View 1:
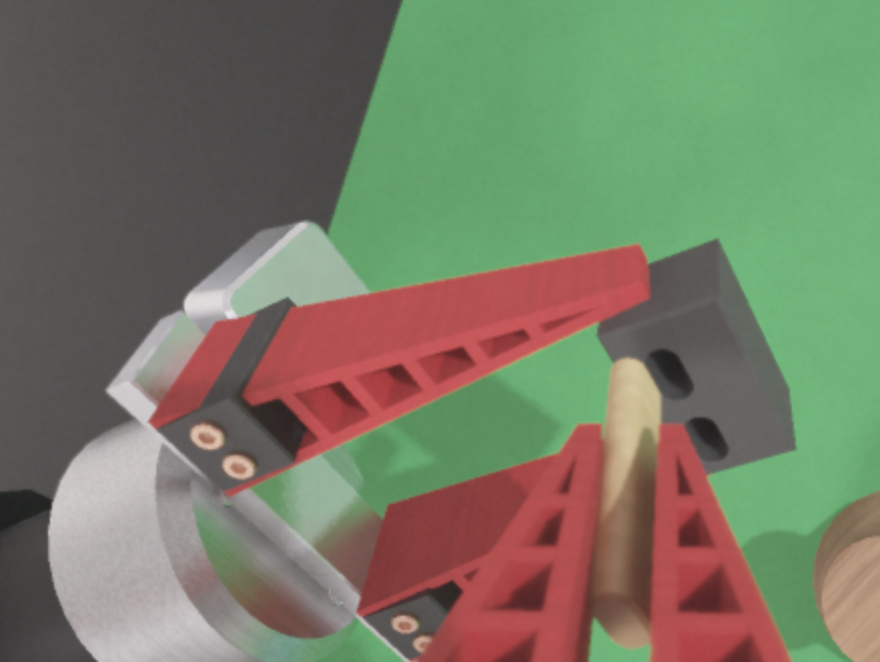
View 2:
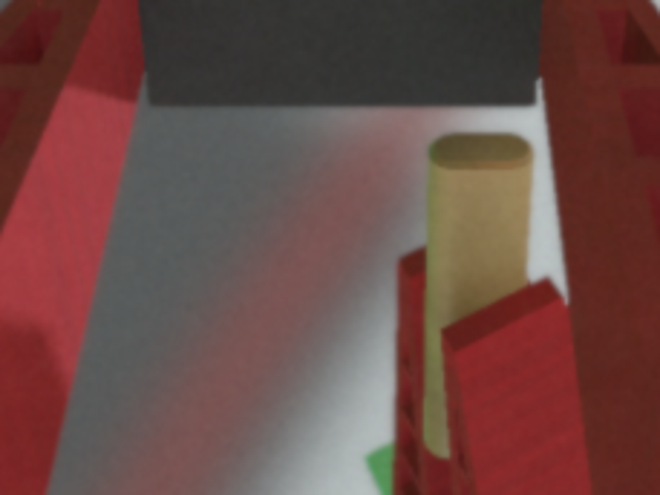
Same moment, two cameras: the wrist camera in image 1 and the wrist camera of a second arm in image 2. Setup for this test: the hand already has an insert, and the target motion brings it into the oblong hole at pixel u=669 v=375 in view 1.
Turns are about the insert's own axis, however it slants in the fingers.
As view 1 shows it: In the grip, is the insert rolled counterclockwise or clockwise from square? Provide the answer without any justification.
Counterclockwise

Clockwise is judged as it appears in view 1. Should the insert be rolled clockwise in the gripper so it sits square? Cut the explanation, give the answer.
Yes

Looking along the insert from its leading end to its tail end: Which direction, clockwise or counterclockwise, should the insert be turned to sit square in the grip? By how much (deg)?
Counterclockwise, 23°

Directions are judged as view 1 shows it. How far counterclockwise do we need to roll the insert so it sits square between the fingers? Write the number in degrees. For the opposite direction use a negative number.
-23

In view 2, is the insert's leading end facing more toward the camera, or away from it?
Toward
